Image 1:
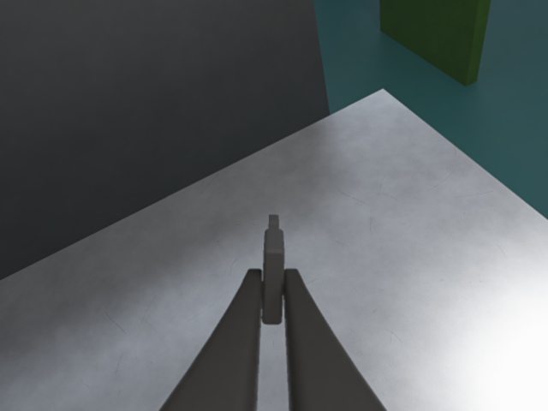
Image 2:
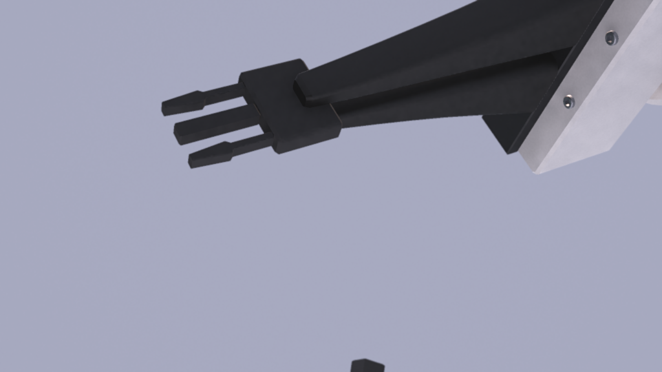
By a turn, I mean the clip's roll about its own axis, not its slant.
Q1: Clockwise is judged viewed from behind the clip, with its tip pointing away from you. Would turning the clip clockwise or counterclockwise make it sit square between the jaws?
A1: counterclockwise
